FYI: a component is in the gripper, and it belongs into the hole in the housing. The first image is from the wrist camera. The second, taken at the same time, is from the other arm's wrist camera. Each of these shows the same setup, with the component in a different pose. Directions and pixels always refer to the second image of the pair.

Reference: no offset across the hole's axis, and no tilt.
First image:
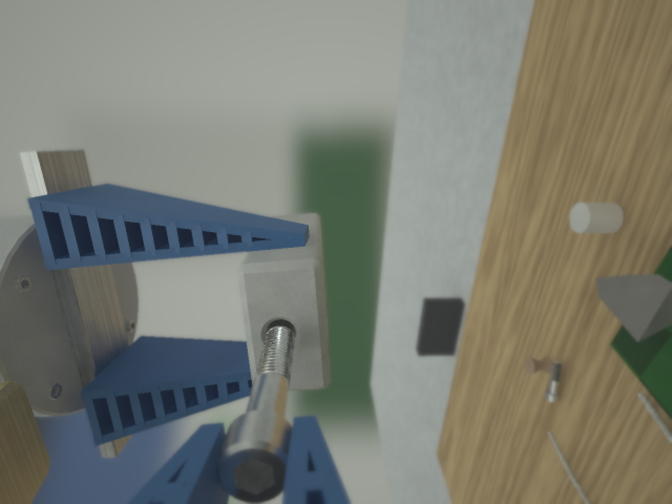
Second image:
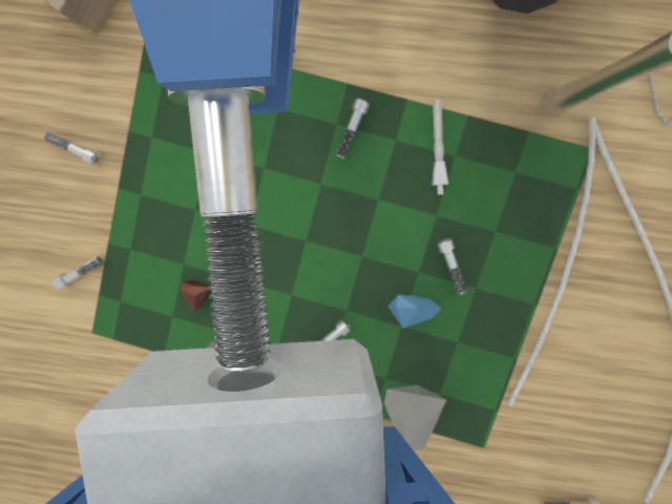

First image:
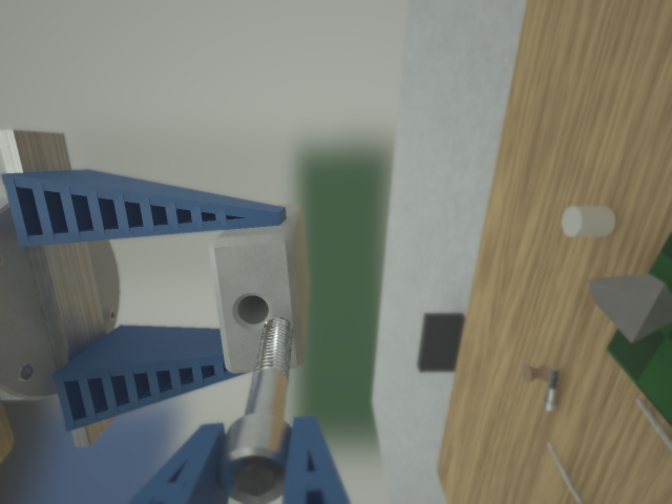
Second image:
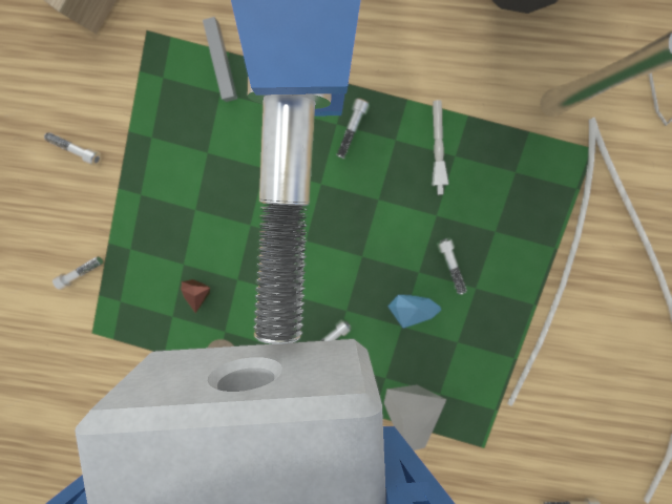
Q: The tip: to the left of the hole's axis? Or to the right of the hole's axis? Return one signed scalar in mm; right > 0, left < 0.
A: 5.4
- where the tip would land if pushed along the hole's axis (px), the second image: [279, 352]

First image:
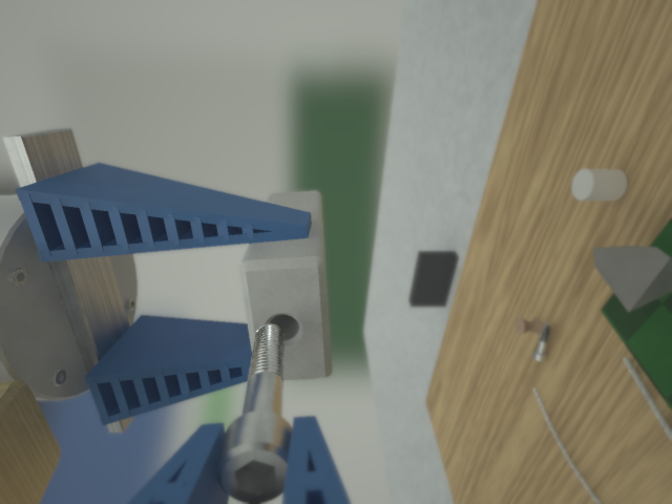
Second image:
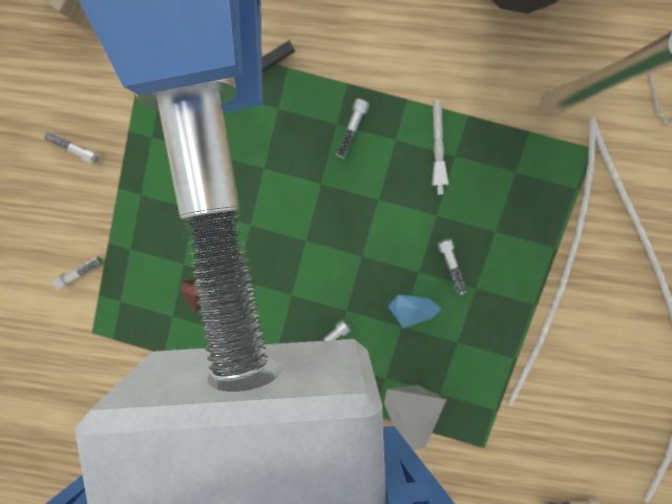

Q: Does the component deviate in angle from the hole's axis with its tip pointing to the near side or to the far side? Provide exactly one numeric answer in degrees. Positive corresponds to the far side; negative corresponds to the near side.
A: -5

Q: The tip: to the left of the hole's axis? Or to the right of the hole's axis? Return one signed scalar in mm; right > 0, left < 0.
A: -0.7
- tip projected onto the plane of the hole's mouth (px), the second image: [241, 384]

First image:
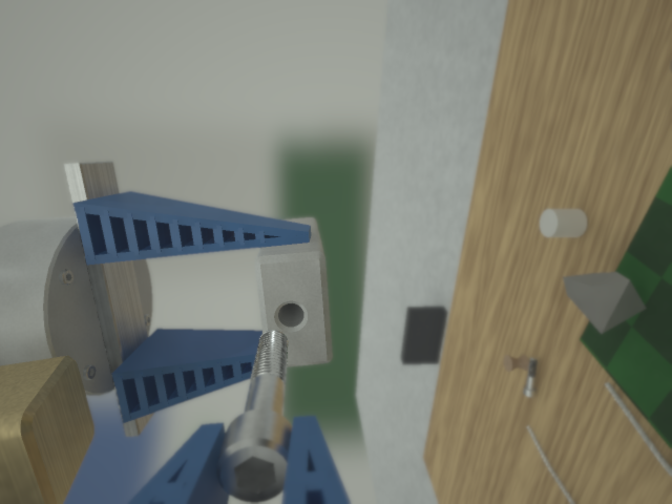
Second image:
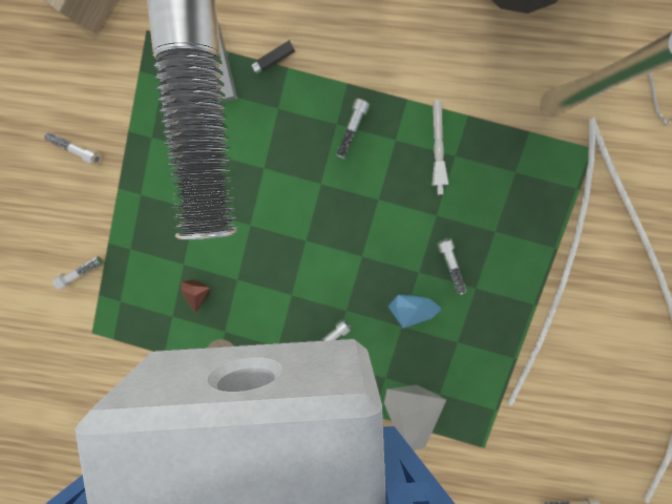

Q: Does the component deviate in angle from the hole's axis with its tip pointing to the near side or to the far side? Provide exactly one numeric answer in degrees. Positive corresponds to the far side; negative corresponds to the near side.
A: 0

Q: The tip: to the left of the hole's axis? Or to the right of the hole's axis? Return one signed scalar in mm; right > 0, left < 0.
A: -3.2
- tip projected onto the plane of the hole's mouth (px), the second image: [223, 387]

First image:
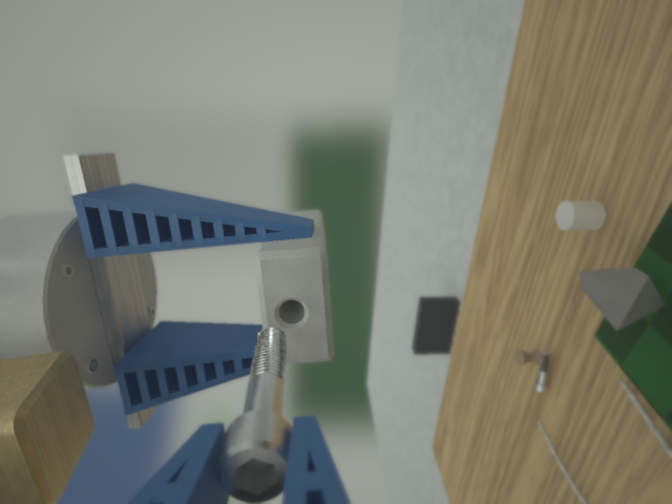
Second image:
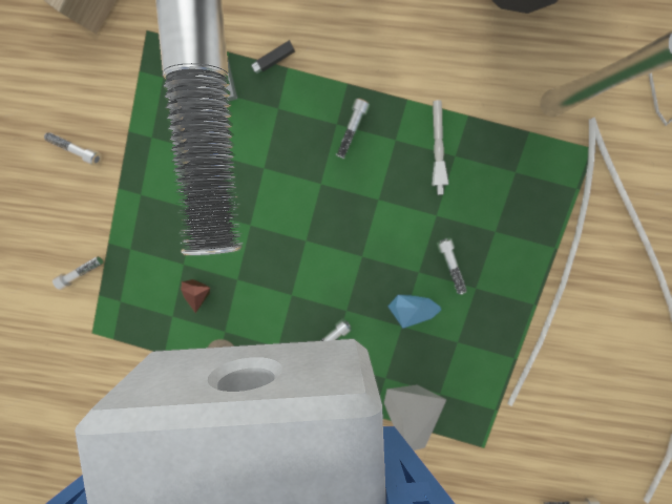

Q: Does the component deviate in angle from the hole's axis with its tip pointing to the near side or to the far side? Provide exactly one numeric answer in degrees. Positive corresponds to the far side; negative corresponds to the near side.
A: -2

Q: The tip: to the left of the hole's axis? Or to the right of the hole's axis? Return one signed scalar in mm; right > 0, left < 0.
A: -2.7
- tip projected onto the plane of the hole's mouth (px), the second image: [227, 387]
